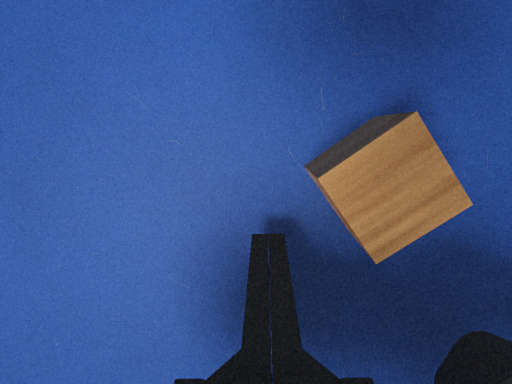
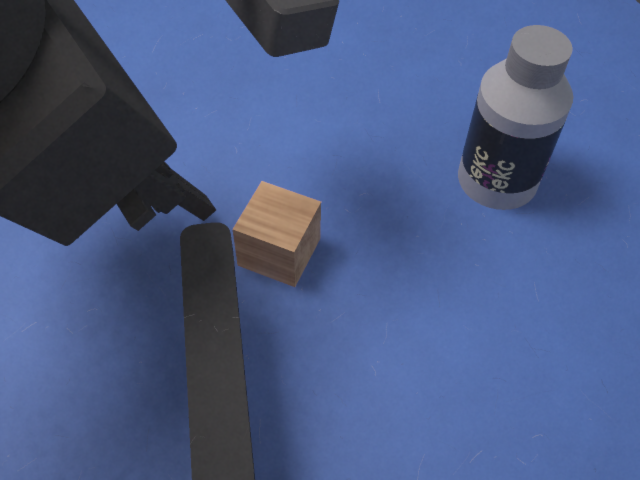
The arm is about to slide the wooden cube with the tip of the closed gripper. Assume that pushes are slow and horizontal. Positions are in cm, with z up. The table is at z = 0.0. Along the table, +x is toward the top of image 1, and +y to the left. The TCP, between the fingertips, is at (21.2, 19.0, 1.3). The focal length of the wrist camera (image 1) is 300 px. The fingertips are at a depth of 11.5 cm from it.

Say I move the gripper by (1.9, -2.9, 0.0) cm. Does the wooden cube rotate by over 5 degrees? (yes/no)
no

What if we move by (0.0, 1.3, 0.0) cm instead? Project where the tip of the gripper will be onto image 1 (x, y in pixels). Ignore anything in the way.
(233, 241)
